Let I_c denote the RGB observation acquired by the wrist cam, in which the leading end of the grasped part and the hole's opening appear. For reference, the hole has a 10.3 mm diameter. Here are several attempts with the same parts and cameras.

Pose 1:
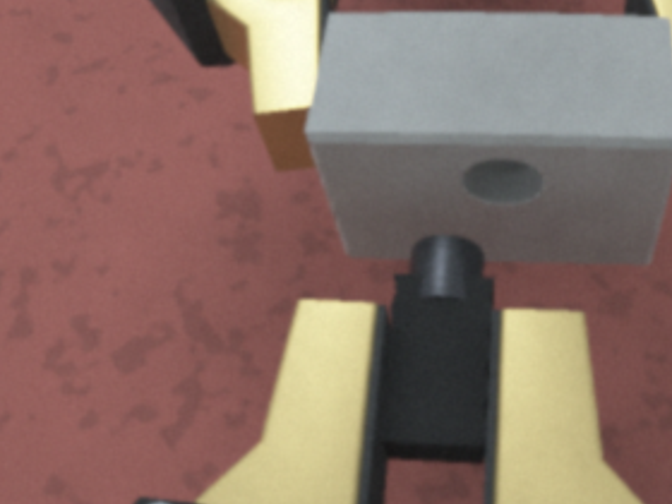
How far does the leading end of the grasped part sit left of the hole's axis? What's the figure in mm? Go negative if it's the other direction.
6
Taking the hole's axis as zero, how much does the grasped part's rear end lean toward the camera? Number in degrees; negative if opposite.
0
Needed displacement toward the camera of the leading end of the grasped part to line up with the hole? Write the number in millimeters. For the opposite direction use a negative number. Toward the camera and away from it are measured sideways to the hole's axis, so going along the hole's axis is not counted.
3
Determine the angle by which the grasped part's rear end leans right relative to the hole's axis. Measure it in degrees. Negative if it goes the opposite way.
0

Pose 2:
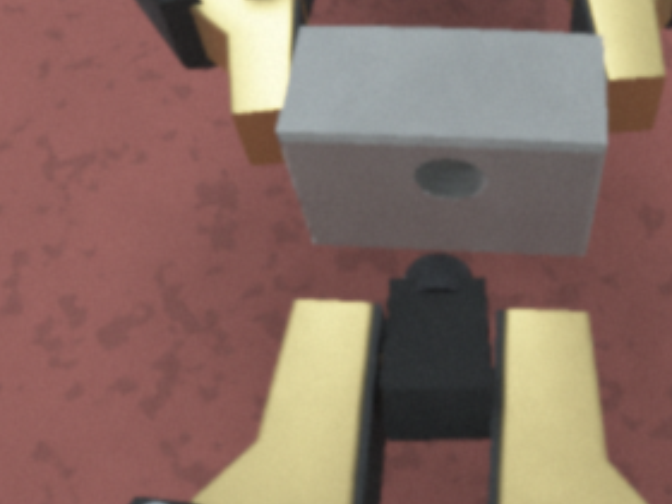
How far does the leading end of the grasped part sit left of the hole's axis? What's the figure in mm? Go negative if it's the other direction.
0
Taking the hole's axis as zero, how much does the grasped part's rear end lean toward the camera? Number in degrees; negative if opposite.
30
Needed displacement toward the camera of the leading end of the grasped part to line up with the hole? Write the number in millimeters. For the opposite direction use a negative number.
-4
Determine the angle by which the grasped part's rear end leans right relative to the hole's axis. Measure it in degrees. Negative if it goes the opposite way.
2

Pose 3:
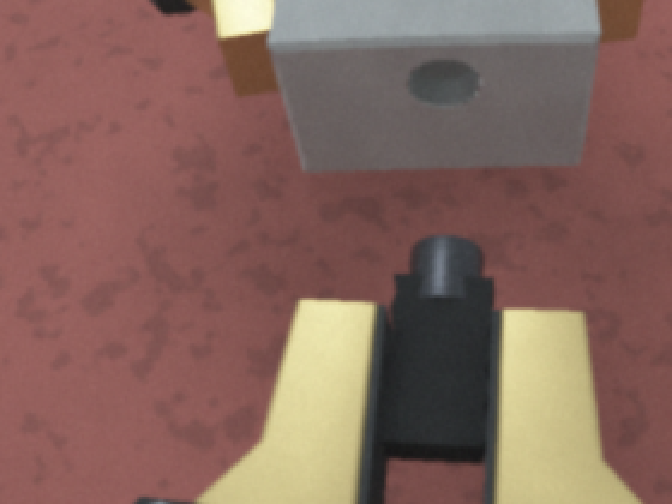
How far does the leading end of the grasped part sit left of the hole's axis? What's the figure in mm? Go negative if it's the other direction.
0
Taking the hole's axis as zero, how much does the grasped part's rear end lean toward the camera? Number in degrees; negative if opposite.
-1
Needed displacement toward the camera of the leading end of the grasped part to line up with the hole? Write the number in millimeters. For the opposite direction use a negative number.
0
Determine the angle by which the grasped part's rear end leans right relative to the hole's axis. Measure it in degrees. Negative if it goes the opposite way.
-5

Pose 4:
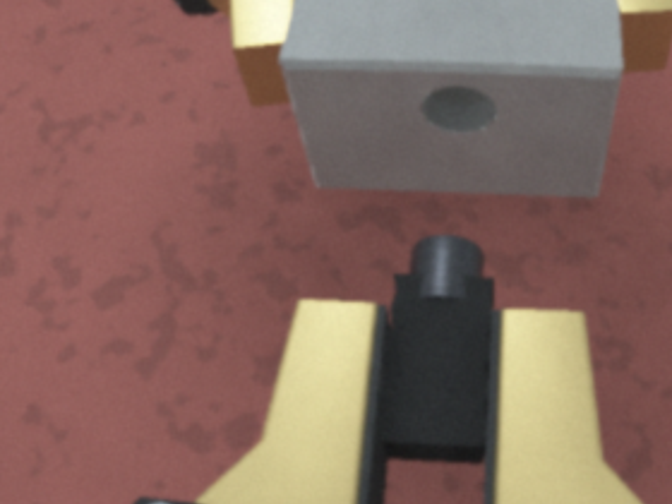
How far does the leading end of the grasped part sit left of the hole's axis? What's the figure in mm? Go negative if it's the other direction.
0
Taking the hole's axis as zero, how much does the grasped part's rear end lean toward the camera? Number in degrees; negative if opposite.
0
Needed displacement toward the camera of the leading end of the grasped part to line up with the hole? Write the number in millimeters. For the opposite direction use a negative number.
0
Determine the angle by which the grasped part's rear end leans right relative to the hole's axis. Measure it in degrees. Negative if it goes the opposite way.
0

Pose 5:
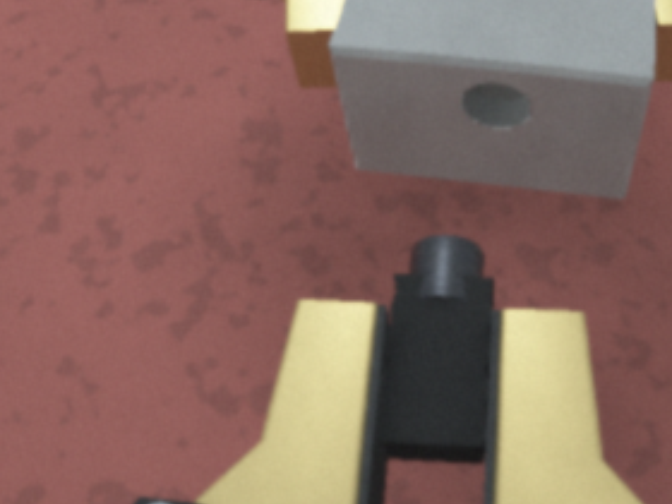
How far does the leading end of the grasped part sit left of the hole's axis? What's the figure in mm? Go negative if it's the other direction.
3
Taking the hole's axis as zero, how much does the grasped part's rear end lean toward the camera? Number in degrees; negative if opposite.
1
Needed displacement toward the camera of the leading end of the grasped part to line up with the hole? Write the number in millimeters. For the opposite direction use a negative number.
-4
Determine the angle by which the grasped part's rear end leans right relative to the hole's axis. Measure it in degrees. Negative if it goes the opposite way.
5

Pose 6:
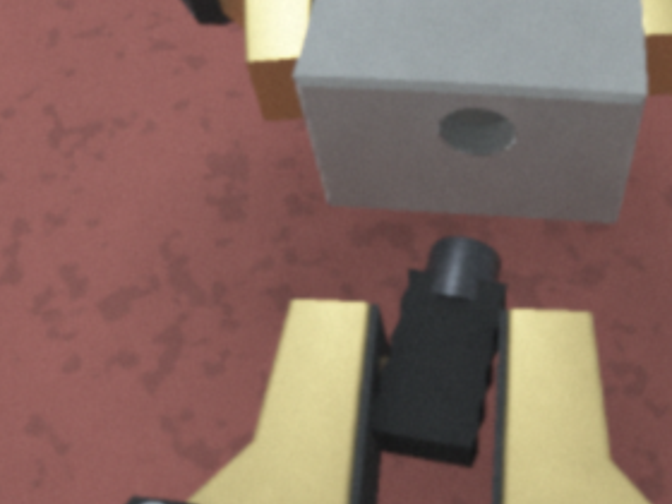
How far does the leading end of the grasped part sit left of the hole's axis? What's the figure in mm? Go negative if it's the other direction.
0
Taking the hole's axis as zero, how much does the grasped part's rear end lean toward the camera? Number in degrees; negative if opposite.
2
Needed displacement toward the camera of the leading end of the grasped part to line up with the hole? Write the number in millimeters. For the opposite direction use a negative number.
2
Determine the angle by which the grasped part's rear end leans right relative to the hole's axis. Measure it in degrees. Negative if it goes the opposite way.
-6

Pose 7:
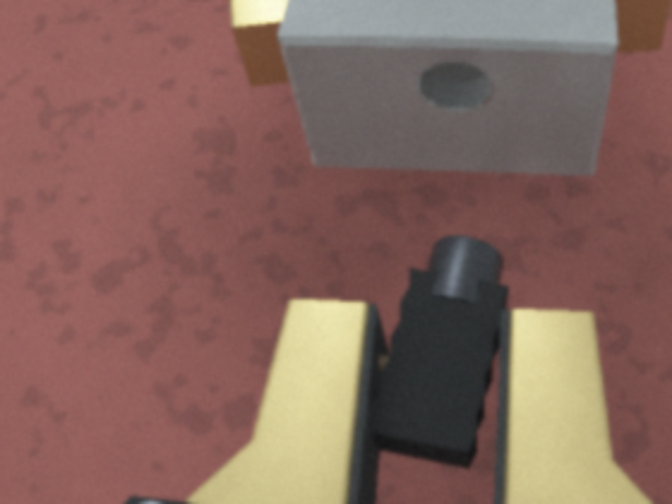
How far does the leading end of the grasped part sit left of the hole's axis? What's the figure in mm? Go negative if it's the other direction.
-3
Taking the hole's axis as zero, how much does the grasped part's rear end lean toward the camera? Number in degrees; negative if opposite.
-1
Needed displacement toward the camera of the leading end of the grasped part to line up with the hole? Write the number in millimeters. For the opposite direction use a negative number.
1
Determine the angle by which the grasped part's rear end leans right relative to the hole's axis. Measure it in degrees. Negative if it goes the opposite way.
-9

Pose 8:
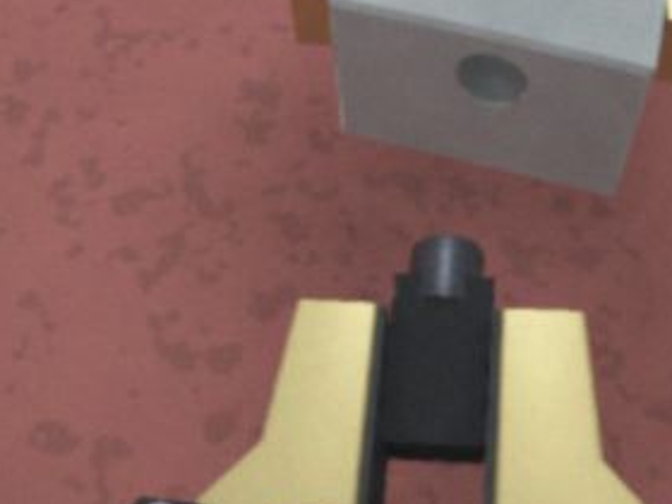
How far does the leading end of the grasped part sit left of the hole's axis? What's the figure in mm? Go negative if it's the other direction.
-1
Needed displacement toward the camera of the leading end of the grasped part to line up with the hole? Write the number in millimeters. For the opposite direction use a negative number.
1
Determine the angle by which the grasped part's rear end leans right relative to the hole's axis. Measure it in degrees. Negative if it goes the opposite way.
11
